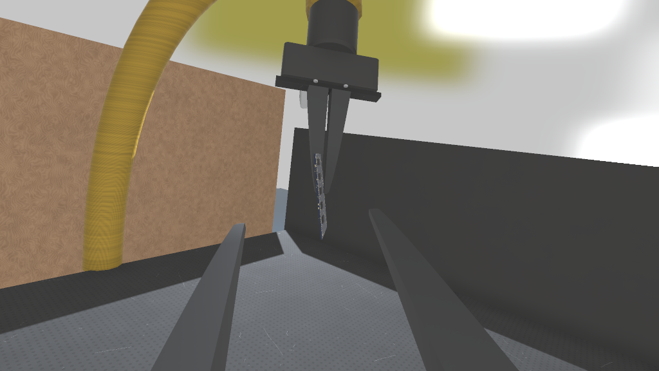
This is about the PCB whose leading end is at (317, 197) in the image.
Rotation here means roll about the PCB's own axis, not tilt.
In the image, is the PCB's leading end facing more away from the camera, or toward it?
toward
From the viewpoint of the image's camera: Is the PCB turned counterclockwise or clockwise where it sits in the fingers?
counterclockwise
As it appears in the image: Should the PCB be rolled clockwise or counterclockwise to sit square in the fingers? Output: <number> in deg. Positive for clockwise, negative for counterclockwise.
11
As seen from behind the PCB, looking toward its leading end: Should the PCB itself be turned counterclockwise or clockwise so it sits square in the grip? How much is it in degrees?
counterclockwise, 11°
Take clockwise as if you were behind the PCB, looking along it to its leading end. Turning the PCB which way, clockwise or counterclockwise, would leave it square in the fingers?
counterclockwise
